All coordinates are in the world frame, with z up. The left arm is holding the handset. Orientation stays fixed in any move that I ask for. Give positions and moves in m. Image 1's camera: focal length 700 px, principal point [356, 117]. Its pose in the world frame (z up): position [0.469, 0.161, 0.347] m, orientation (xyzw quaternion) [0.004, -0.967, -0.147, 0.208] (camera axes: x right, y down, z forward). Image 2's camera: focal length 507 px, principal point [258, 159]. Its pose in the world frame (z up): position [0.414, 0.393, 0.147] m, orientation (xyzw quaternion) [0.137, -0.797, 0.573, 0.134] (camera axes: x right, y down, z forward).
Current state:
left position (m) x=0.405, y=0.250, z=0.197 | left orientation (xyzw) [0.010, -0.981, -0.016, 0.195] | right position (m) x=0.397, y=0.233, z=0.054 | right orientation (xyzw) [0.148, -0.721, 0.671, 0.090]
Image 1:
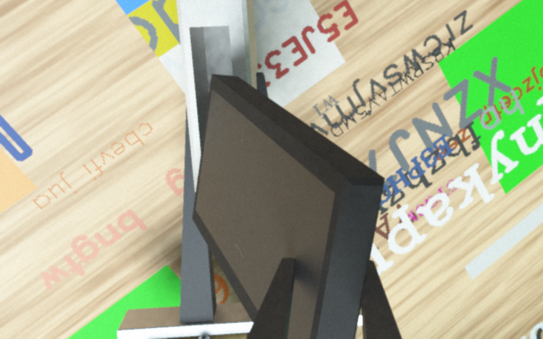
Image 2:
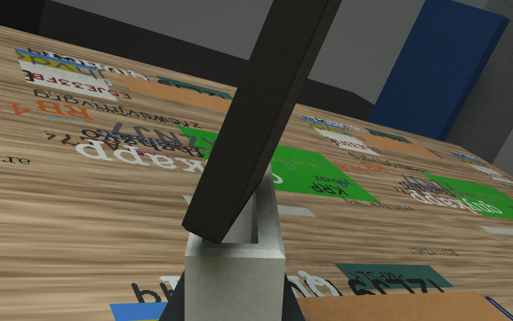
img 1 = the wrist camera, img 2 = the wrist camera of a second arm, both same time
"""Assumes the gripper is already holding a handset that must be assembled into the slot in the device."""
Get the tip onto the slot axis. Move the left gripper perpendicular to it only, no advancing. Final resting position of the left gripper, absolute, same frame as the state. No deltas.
x=0.405, y=0.234, z=0.197
